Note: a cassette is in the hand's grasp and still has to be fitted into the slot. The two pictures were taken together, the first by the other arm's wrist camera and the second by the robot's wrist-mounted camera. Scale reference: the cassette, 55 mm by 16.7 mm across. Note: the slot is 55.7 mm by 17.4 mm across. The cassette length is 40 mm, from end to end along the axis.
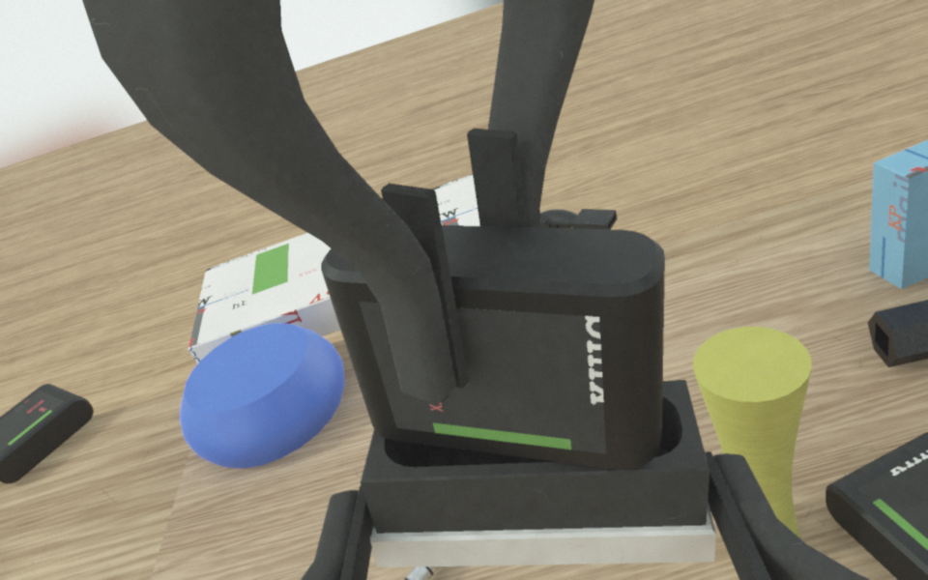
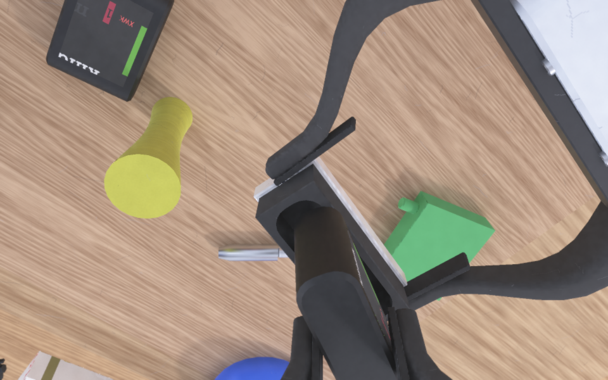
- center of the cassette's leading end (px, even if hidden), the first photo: [510, 424]
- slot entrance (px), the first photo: [528, 427]
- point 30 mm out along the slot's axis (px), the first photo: [511, 297]
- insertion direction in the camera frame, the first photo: [0.14, 0.82, 0.55]
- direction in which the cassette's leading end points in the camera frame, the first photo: [0.15, 0.80, 0.59]
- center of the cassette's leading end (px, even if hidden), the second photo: [341, 274]
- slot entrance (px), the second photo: [336, 266]
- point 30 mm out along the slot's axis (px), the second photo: [342, 326]
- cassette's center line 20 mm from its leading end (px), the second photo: [348, 311]
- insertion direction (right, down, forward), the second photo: [0.00, -0.42, 0.91]
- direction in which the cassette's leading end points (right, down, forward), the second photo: [-0.04, -0.39, 0.92]
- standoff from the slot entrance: 1 mm
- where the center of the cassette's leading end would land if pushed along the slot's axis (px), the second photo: [341, 273]
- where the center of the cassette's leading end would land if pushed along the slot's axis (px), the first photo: [511, 427]
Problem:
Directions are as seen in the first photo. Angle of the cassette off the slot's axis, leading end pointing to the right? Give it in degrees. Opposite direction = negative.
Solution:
0
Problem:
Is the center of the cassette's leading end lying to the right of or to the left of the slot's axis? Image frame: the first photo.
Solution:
left
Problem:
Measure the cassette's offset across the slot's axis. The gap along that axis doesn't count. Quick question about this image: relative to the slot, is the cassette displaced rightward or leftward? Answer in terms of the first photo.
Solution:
It's displaced leftward.
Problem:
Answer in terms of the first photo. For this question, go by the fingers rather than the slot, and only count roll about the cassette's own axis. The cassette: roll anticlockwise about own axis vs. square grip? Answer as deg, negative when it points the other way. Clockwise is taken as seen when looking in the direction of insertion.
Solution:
+16
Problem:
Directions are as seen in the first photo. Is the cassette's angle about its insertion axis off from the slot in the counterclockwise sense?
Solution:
No.
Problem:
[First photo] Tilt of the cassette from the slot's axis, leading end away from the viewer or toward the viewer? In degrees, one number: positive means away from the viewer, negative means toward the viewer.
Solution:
+3
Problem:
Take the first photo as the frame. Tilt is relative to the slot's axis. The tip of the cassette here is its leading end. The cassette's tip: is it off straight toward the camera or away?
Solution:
Away, by 3°.
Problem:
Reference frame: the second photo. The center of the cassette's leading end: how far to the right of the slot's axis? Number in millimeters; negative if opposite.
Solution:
+1
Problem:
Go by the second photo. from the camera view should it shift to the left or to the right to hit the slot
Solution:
to the left
